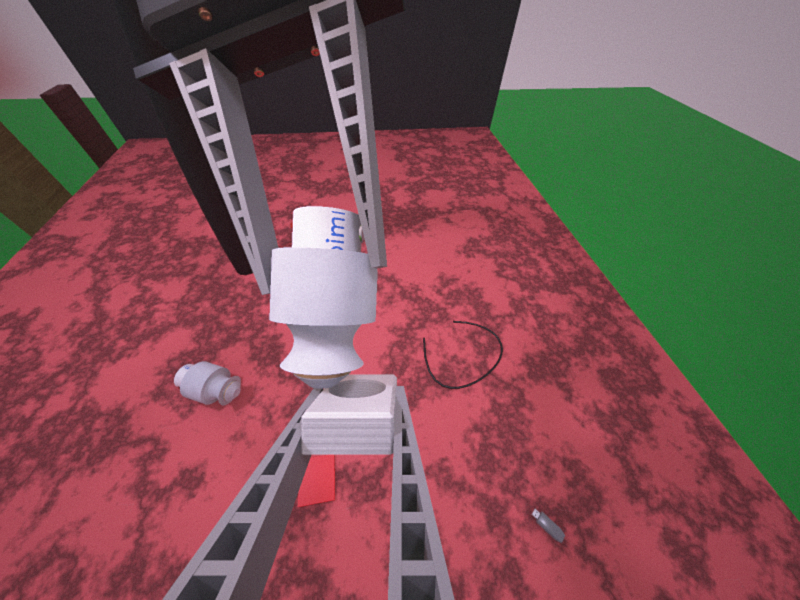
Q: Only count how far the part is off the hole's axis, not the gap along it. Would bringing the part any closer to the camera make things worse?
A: No
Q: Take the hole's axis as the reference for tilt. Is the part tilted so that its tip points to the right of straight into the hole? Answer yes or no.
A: no
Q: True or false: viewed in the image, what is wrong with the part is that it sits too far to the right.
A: False
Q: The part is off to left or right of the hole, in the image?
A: Left
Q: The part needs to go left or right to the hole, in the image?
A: Right
